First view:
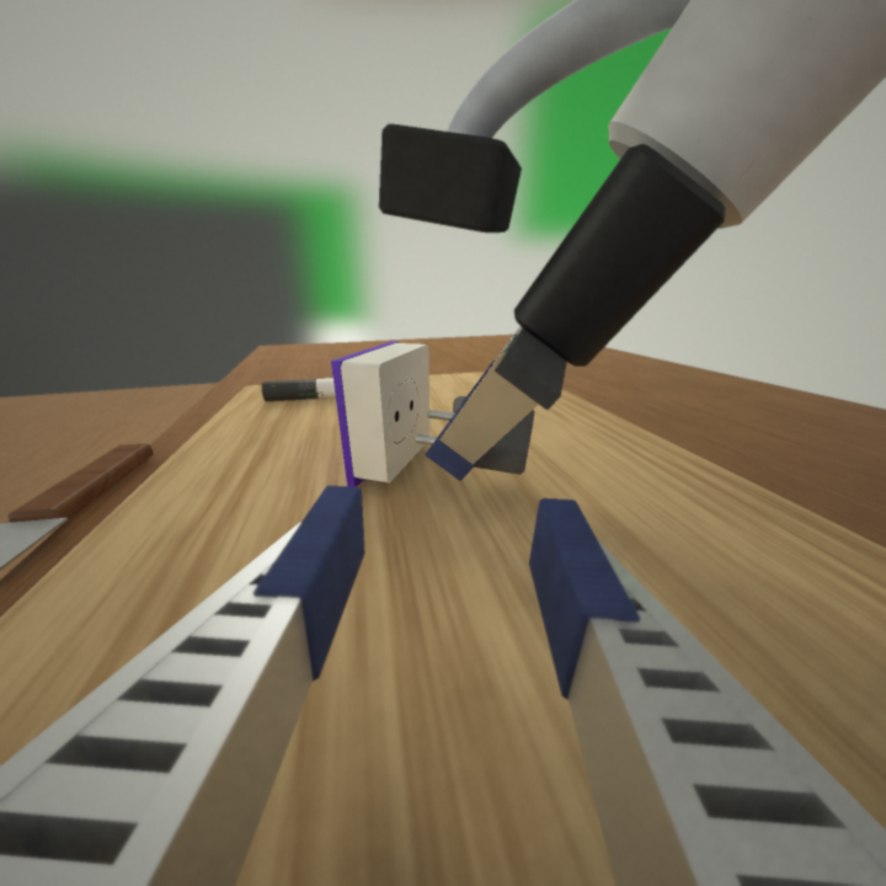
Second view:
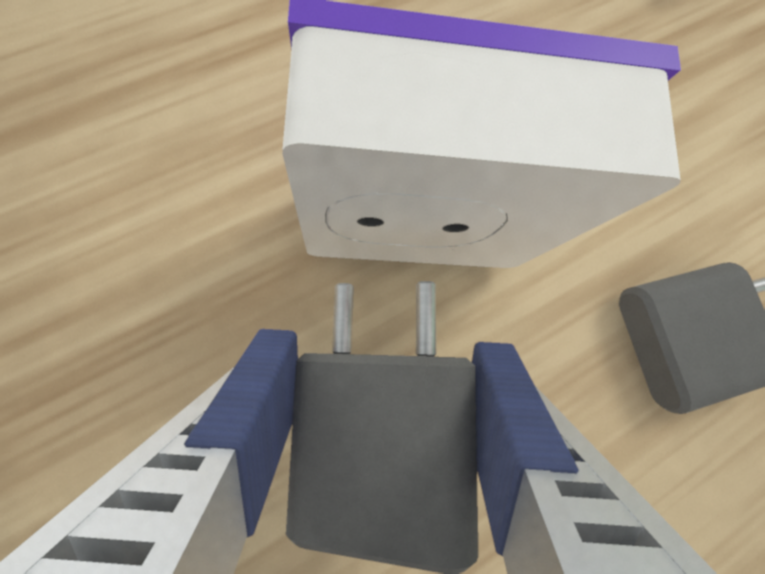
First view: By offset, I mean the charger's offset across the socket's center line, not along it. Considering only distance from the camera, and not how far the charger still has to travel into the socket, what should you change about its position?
Move it farther from the camera
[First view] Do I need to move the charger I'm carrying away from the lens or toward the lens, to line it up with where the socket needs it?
I need to move it away from the lens.
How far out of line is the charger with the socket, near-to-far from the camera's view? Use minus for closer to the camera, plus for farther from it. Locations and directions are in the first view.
-3.2 mm
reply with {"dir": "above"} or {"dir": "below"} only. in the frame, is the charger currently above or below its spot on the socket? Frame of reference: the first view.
{"dir": "below"}
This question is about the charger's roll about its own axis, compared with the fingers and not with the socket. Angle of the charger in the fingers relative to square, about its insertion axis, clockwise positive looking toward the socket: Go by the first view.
-14.5°
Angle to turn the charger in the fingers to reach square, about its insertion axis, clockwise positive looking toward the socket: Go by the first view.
+14.5°
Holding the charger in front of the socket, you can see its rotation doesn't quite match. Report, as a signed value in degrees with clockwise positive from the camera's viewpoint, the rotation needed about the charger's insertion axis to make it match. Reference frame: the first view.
+21.9 degrees
